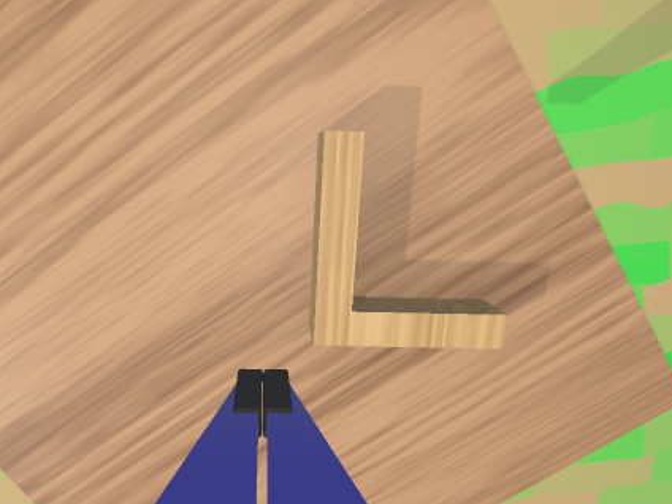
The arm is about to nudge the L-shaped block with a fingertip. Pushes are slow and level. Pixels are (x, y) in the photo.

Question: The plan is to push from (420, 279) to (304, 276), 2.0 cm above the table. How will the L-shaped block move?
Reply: It slides along with almost no turn.
